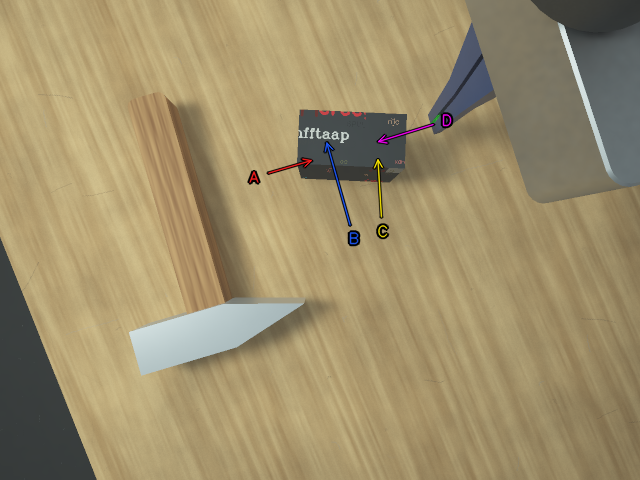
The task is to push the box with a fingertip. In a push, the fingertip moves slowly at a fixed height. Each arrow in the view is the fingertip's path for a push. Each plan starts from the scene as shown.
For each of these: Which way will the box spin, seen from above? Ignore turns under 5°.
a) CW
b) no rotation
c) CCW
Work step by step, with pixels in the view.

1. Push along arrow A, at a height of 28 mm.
Center of mass: [348, 149]
Path: [268, 173] to [311, 160]
Looking along the push, its line passes 1 mm right of the center of mass.
That leaves almost no lever to turn it.
Answer: b

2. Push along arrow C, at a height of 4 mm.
Center of mass: [348, 149]
Path: [381, 217] to [377, 159]
Looking along the push, its line passes 24 mm right of the center of mass.
Pushing on the right turns it counterclockwise.
Answer: c
